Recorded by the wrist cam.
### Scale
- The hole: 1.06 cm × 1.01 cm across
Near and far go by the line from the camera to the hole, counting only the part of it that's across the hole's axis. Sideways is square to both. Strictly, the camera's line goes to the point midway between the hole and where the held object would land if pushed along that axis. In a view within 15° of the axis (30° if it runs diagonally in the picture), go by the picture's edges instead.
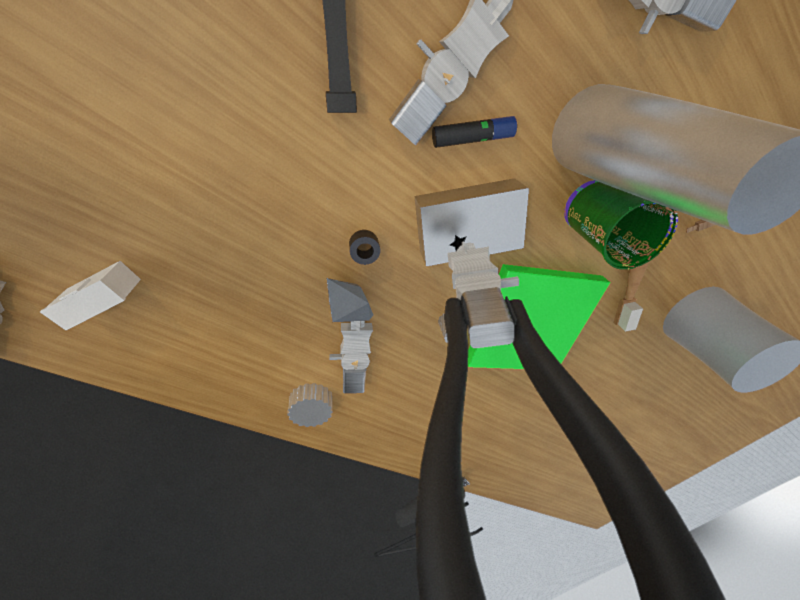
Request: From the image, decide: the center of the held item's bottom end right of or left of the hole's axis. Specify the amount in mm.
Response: 2 mm right
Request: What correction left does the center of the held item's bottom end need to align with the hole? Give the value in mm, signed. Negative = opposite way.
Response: 2
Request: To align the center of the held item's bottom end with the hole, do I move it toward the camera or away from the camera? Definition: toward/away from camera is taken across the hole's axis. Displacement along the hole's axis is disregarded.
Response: away
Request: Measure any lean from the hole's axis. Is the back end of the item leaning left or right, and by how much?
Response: Left, 8°
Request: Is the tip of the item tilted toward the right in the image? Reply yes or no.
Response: yes
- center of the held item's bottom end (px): [465, 245]
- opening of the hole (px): [458, 243]
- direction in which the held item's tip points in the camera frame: [0.00, -0.60, 0.80]
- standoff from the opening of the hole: 10 mm
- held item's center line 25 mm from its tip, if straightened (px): [479, 267]
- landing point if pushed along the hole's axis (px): [460, 238]
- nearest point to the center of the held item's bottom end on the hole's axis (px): [463, 250]
